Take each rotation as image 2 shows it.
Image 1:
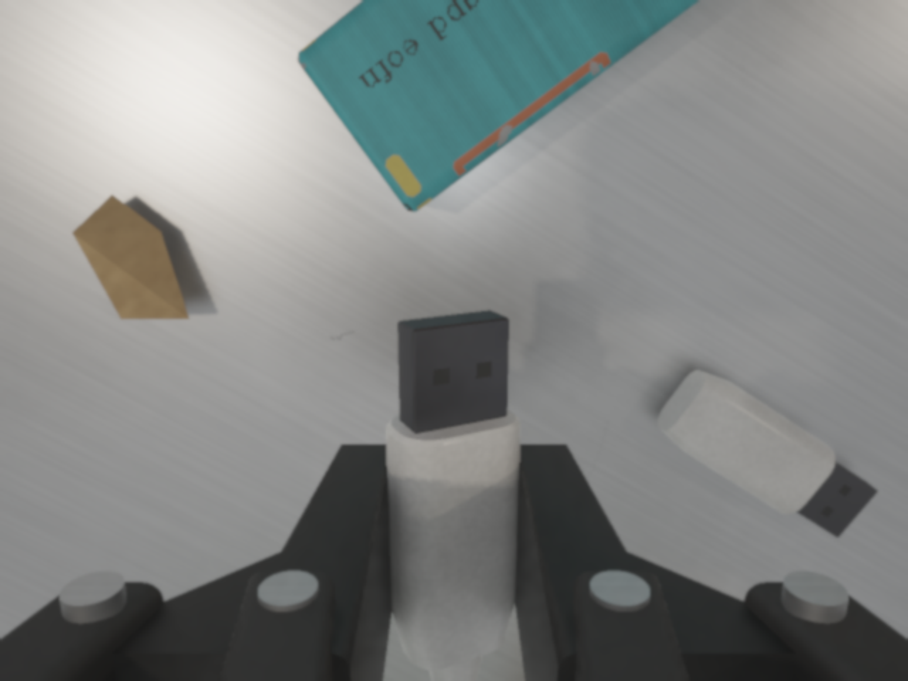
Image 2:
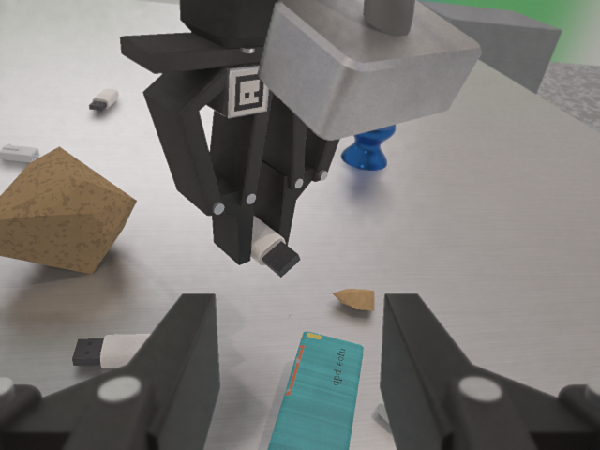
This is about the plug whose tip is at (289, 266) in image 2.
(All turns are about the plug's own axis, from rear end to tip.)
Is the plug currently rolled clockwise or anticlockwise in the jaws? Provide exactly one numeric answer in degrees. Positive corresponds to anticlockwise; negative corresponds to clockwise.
27
